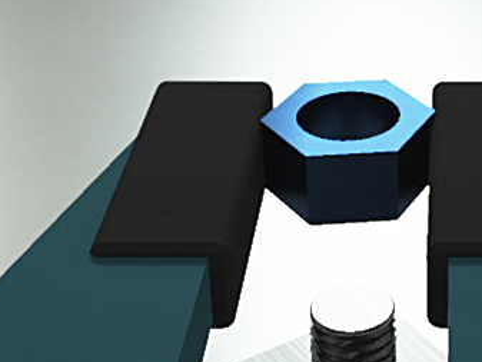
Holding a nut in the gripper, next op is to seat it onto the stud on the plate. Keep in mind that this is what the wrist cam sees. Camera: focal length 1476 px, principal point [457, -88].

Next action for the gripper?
It's lined up and straight, so slide it straight on.
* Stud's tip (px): [352, 306]
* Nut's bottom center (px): [350, 185]
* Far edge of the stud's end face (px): [351, 281]
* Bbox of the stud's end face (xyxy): [309, 280, 395, 332]
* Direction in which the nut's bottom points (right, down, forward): [0.00, 0.94, 0.35]
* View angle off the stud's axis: 55°
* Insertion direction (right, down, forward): [0.00, 0.94, 0.35]
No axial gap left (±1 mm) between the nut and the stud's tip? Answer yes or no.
No
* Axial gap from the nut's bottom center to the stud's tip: 1.24 cm
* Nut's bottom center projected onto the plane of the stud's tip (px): [354, 306]
